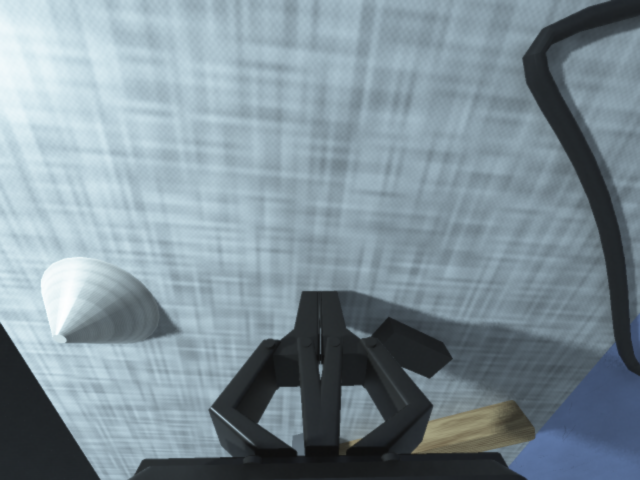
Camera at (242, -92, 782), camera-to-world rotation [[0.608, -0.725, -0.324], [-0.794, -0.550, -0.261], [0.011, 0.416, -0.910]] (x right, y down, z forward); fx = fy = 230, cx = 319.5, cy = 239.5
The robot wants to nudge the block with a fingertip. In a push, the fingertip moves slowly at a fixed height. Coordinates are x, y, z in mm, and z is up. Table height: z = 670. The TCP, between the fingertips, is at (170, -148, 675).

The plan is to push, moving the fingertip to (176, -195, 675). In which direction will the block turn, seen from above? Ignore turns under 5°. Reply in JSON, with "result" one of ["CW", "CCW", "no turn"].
{"result": "no turn"}

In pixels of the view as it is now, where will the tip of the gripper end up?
(384, 335)

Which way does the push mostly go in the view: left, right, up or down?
right

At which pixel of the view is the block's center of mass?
(409, 348)
